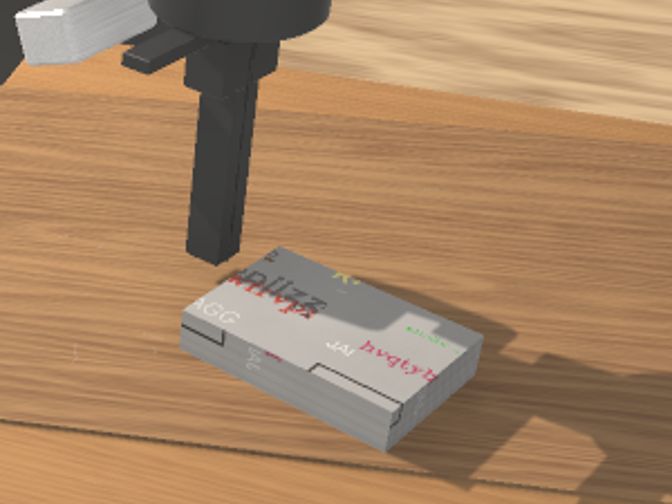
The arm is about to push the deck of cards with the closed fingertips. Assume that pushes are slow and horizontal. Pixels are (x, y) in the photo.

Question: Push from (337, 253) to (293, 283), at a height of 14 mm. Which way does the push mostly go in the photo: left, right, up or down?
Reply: left

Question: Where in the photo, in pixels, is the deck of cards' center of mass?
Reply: (328, 342)

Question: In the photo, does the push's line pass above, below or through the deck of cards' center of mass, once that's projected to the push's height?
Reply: Above it

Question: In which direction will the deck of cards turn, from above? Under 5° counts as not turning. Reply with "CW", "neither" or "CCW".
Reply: CCW
